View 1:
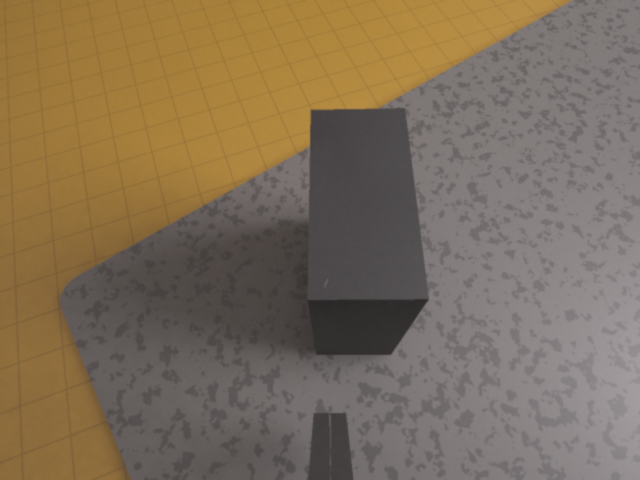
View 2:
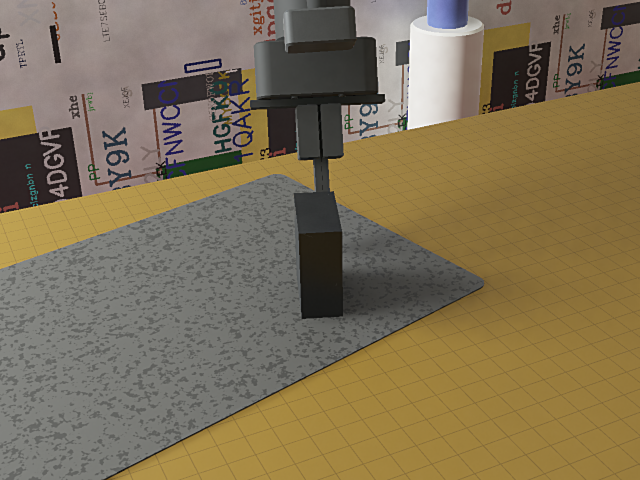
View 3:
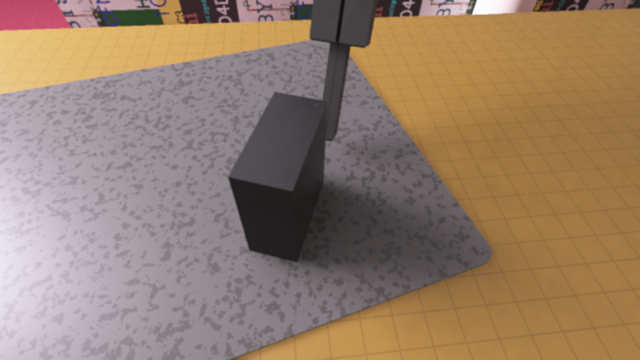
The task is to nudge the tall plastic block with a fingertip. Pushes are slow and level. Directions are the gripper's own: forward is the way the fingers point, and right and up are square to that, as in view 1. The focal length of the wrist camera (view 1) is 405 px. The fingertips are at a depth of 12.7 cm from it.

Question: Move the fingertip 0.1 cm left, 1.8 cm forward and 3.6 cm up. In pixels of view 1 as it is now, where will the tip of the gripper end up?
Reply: (326, 311)

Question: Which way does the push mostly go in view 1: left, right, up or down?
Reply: up

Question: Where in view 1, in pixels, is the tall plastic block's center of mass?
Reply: (355, 246)

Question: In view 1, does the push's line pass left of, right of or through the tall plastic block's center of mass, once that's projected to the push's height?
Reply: Left of it

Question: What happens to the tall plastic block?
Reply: It slides, and turns clockwise by about 5° (seen from above).
